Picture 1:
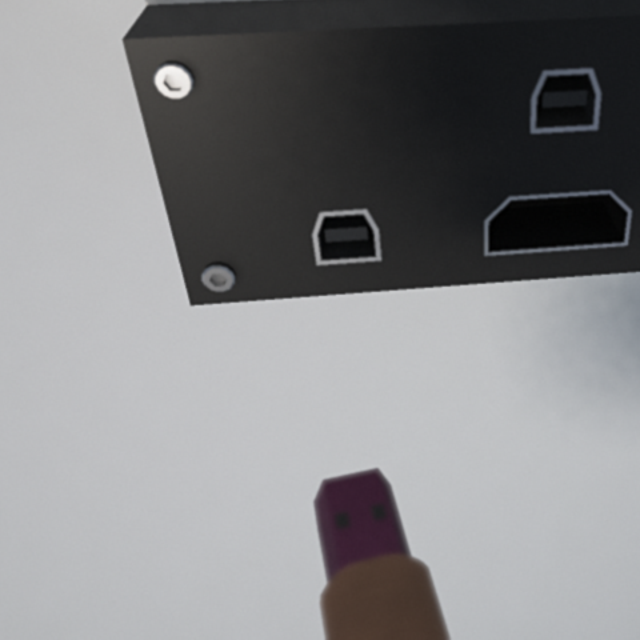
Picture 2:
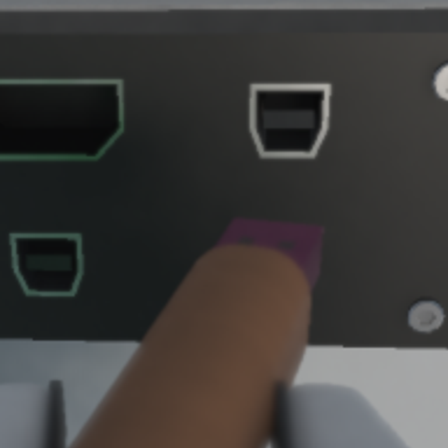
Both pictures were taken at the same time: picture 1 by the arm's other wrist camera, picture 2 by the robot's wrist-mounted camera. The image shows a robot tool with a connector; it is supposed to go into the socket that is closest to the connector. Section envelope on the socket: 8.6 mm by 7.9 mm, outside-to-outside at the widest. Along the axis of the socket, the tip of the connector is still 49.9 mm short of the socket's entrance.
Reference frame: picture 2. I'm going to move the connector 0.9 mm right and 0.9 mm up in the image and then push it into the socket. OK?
Not yet. That move goes the wrong way. Tilt the connector's rear end 10 deg right, pivoting on its tip. Move the connector 0.9 mm right and 0.9 mm down in the image. Then guide it straight in.
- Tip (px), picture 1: (352, 496)
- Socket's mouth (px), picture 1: (346, 237)
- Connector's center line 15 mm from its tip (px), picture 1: (382, 624)
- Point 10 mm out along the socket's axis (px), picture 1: (345, 273)
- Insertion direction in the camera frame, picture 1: [-0.12, -0.56, 0.82]
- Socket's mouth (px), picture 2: (288, 121)
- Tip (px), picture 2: (276, 259)
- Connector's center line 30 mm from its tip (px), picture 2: (194, 415)
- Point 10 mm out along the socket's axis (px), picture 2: (288, 143)
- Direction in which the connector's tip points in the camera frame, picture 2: [0.27, -0.53, 0.81]
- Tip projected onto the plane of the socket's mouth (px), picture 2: (282, 113)
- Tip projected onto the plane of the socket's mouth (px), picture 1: (352, 242)
